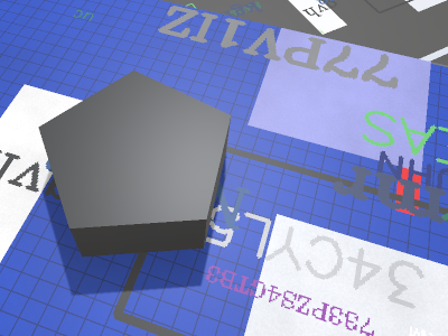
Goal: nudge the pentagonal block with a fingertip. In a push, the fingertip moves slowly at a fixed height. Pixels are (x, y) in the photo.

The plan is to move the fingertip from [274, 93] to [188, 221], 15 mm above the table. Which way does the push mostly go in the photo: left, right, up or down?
down

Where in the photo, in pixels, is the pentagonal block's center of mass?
[138, 164]

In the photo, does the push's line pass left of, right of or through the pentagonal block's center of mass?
Right of it

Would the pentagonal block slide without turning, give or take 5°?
No
